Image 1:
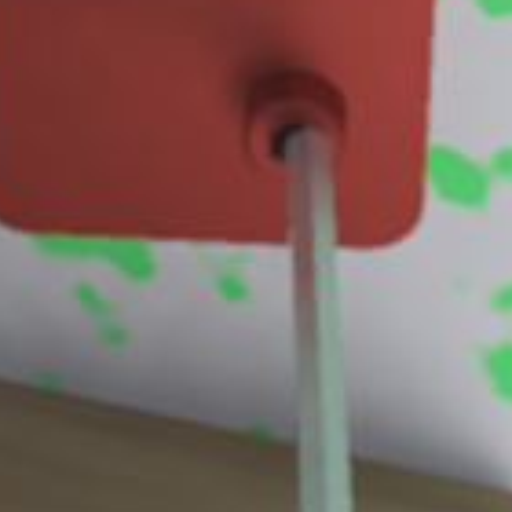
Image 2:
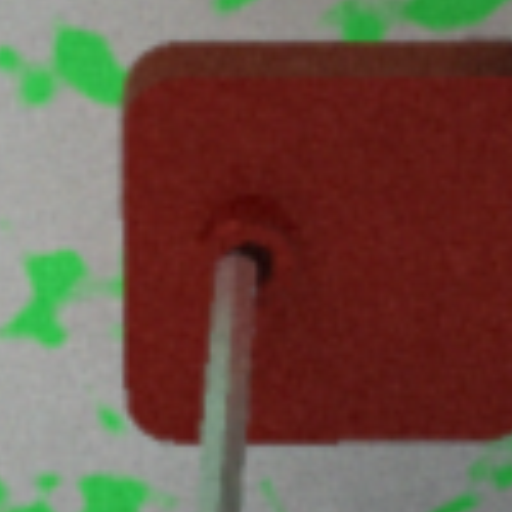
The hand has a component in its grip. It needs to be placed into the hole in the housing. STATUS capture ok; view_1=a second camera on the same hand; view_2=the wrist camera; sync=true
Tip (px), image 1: (308, 145)
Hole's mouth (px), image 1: (293, 145)
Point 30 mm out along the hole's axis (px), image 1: (270, 469)
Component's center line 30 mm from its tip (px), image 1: (322, 448)
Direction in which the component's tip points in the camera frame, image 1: [-0.01, -0.48, 0.88]
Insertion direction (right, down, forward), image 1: [0.06, -0.53, 0.85]
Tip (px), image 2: (236, 271)
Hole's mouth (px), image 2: (250, 265)
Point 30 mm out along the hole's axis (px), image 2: (267, 507)
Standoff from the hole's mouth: 0.3 mm
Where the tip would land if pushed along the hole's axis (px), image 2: (236, 269)
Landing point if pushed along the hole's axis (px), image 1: (308, 143)

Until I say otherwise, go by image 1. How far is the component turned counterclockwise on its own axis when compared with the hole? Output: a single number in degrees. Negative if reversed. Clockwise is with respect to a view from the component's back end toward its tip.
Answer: 0

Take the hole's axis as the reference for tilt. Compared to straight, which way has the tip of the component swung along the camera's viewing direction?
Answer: Away from the camera

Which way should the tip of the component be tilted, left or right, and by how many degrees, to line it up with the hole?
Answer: Right, 4 degrees

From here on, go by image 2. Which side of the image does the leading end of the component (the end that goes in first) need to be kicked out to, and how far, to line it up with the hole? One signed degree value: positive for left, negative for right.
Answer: 4°
